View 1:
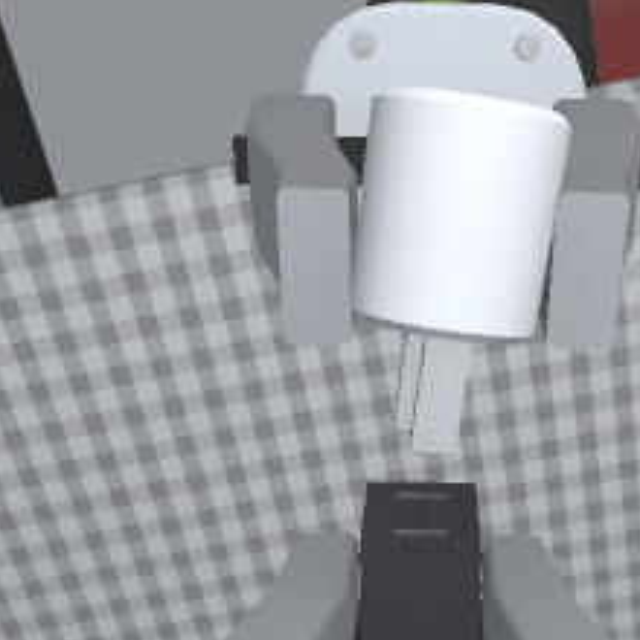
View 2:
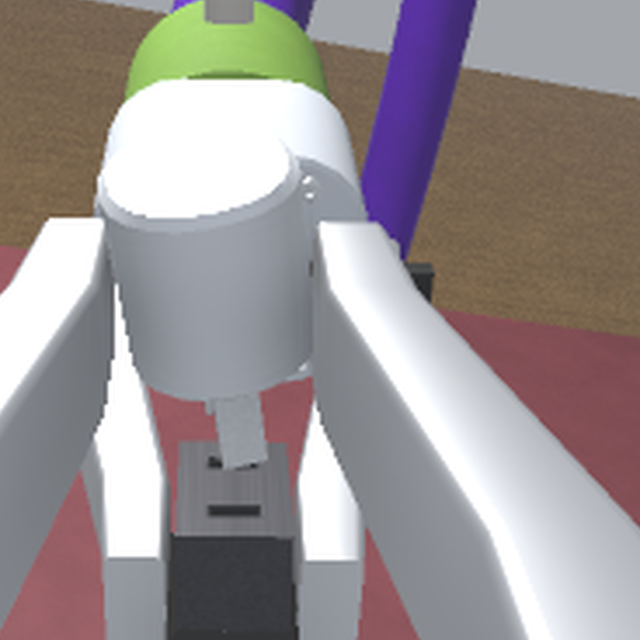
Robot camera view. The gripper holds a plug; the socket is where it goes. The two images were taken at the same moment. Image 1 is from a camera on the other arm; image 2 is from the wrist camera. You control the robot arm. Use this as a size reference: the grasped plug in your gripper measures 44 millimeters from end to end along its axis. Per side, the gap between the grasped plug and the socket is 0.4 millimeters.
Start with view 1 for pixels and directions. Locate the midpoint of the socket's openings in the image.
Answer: (421, 515)
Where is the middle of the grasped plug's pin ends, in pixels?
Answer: (421, 443)
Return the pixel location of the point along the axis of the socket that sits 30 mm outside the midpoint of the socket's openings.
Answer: (424, 309)
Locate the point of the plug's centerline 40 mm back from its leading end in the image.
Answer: (466, 139)
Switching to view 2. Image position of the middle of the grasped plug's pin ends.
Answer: (235, 435)
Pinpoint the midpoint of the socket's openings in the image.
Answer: (233, 486)
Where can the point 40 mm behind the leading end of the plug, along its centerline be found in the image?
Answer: (200, 197)
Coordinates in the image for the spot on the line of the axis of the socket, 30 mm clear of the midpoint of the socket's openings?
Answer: (237, 308)
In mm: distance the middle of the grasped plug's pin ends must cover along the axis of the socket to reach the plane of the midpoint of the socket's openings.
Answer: 10 mm
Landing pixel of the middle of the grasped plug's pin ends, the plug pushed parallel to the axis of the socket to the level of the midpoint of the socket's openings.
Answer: (234, 494)
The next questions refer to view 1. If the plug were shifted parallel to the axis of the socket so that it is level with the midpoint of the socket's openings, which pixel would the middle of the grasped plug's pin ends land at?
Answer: (420, 509)
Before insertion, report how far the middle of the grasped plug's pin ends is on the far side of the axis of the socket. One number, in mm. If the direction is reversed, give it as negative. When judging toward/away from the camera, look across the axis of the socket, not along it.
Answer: 2
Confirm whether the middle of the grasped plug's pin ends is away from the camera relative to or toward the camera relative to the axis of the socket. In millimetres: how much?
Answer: away, 2 mm
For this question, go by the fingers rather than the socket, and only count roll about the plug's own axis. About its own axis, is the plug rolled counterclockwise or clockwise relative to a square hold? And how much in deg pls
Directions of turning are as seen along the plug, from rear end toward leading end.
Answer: counterclockwise, 11.8°
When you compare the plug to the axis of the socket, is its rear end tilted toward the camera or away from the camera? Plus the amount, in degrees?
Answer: away, 8.5°
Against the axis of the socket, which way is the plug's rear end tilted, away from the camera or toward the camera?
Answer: away
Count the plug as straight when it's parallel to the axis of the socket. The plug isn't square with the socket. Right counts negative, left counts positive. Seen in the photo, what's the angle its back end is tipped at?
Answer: -7.5°
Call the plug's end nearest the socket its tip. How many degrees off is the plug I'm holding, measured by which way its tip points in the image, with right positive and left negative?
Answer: -7.5°
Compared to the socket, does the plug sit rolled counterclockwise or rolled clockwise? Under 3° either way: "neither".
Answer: counterclockwise
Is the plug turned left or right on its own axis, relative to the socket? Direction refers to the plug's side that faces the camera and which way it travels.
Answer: right
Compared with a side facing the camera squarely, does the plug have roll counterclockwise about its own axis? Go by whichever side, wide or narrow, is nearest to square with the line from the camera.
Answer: yes
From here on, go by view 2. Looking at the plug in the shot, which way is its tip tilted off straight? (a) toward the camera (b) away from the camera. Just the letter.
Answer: b
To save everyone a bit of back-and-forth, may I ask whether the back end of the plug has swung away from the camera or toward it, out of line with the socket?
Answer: Toward
